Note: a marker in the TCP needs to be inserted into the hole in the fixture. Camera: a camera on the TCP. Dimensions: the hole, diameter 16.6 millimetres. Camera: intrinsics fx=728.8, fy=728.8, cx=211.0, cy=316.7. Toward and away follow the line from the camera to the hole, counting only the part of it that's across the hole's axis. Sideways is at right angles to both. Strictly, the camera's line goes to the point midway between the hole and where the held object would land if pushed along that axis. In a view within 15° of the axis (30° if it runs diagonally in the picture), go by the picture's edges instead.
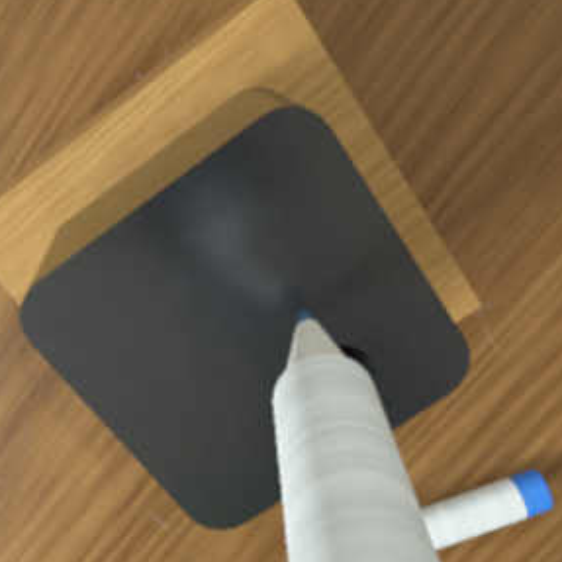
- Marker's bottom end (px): (304, 313)
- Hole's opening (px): (337, 381)
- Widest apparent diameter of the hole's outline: 80 px
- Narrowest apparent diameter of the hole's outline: 69 px
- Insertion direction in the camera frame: [-0.07, -0.37, 0.93]
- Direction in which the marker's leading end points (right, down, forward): [0.03, -0.38, 0.92]
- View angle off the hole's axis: 30°
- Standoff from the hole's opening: 0.2 mm
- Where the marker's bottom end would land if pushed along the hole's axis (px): (304, 312)

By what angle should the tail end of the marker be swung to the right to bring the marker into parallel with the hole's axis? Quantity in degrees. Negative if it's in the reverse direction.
6

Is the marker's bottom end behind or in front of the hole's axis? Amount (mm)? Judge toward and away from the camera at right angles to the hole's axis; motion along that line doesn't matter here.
In front, 17.4 mm

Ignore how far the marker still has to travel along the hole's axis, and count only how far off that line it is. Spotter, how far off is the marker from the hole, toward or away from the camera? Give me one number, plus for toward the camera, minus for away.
+17.4 mm
